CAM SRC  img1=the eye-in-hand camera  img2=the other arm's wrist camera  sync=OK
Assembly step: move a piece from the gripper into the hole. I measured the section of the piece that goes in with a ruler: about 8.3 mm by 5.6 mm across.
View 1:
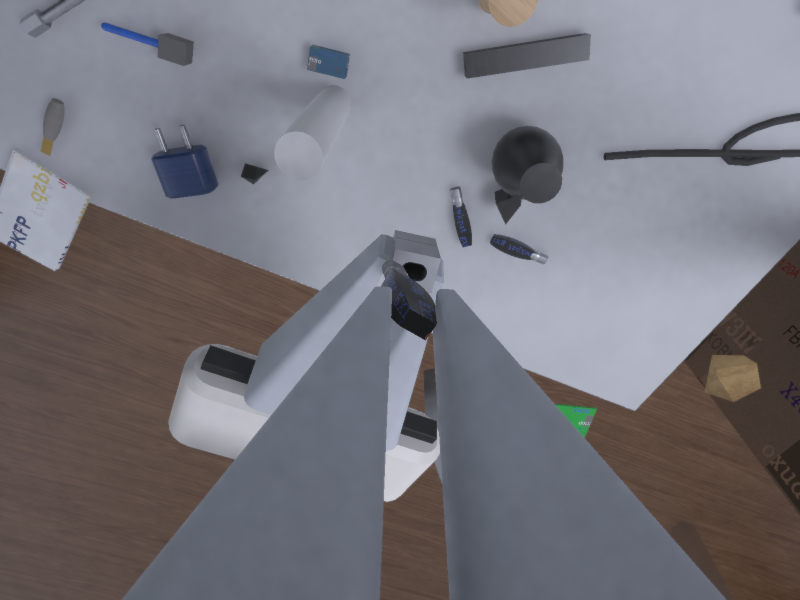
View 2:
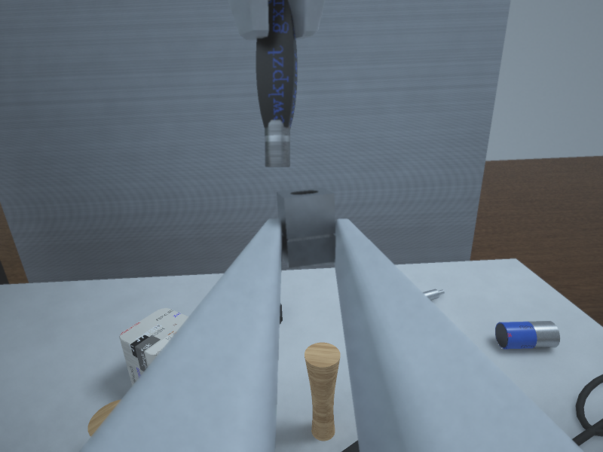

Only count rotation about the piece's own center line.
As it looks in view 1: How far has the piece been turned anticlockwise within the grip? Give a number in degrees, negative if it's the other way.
-30.7
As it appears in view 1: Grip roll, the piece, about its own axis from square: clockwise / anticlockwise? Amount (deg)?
30.7 degrees clockwise
